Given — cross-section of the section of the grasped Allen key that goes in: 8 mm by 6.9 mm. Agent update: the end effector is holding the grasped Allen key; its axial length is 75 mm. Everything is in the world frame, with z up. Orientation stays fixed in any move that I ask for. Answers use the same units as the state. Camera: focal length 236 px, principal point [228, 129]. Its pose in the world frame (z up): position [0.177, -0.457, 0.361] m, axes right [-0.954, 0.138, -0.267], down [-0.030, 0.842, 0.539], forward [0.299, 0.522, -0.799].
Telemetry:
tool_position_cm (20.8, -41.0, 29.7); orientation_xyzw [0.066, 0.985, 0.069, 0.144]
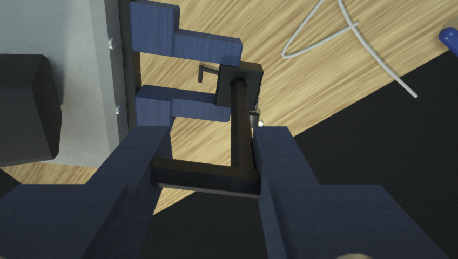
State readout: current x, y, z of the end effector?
(20.8, -41.0, 29.7)
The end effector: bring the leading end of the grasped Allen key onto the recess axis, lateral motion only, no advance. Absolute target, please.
(20.8, -41.0, 29.7)
